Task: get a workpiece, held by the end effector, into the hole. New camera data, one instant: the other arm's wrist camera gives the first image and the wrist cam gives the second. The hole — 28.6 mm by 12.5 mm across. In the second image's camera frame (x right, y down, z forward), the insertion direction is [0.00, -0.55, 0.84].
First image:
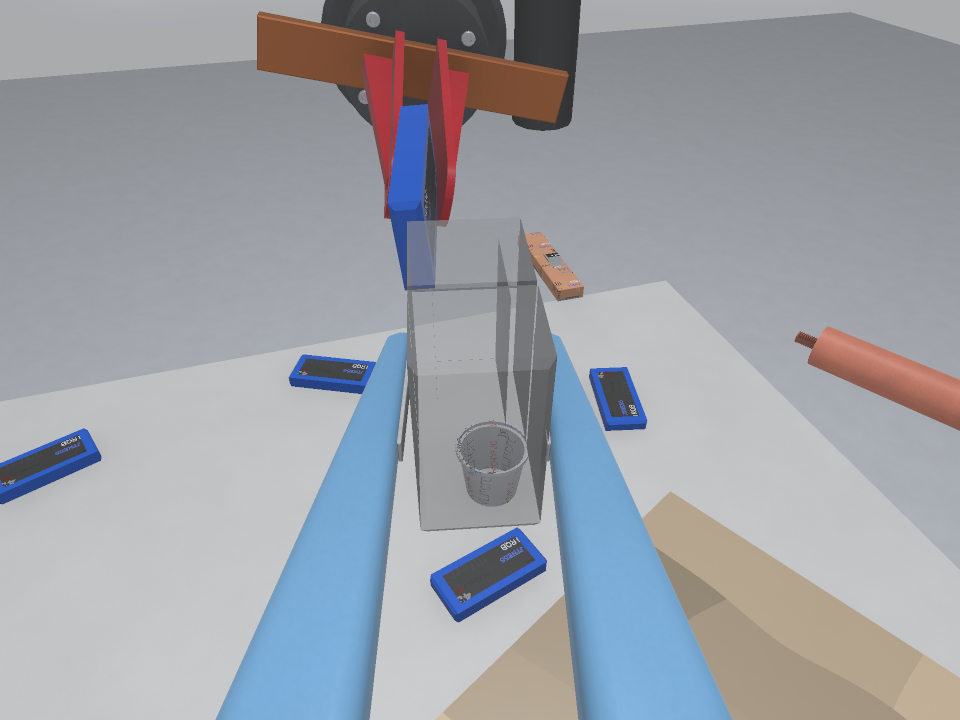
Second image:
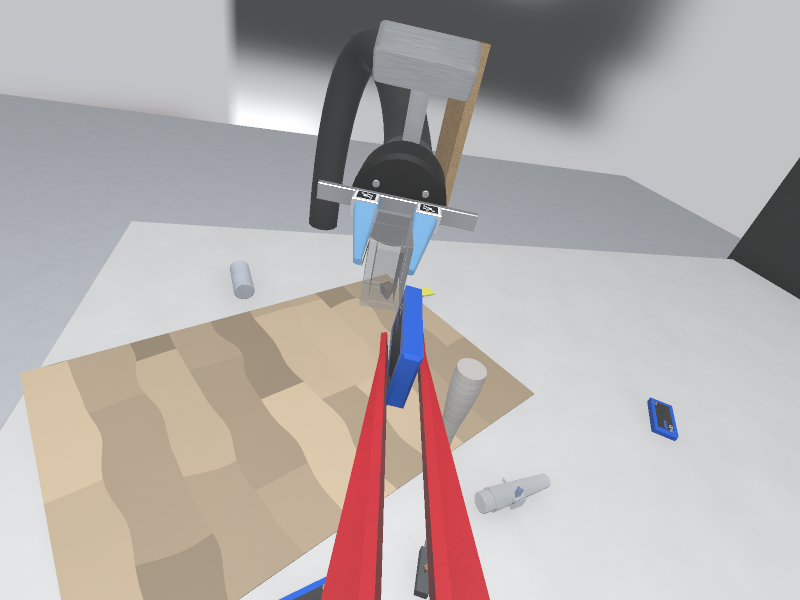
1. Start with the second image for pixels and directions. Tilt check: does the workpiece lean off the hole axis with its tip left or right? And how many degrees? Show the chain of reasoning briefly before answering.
Tip at (406, 308)
50 mm back along its center line: (402, 383)
If it were straight, that would be at (408, 392)
The difference has a component of 6.1 px left
At about 2.99 px/mm, that's 6.1 / 2.99 = 2.0 mm
Its rear end leans asin(2.0 / 50) = 2° that way, so its tip points right
Answer: right, 2°
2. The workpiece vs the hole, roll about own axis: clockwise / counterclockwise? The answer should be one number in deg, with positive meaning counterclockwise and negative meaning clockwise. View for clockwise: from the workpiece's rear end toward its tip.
-5
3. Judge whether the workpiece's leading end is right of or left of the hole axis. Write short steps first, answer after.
Tip at (406, 308), hole at (385, 277)
Gap along the axis ≈ 21.6 mm
Pushed straight in, it lands at (405, 283)
Its miss has a component of 20.5 px right
Scale that way ≈ 2.08 px/mm
Offset = 20.5 / 2.08 = 9.9 mm
Answer: right
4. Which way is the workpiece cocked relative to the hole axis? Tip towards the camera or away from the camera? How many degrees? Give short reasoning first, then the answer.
If it were straight, the workpiece would be seen about 34° from end-on
It's seen about 30° from end-on
Its rear end leans 34 - 30 = 4° towards the camera, so its tip points away from the camera
Answer: away, 4°
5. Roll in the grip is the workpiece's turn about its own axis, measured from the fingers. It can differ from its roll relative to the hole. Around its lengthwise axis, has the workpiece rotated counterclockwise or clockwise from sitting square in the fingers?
clockwise
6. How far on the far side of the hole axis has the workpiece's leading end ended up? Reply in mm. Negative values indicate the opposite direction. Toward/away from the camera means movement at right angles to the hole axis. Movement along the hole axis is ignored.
2.6
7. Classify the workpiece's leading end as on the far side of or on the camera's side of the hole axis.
far side
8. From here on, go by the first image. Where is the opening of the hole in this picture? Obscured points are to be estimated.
(464, 302)
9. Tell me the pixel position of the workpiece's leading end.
(412, 251)
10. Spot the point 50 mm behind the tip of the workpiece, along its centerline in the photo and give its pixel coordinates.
(420, 145)
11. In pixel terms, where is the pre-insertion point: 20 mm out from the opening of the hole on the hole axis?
(458, 249)
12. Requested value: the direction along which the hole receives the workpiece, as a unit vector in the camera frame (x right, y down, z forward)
[0.07, 0.64, -0.77]
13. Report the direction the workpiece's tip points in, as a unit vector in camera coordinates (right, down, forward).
[0.02, 0.69, -0.72]
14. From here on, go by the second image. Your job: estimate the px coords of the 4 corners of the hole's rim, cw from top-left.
(377, 249), (403, 253), (392, 304), (367, 300)
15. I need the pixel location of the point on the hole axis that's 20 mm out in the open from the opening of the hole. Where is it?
(384, 301)
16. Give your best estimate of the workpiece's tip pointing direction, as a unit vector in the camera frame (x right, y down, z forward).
[0.04, -0.48, 0.88]
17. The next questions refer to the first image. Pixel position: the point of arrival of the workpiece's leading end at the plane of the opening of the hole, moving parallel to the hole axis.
(412, 308)
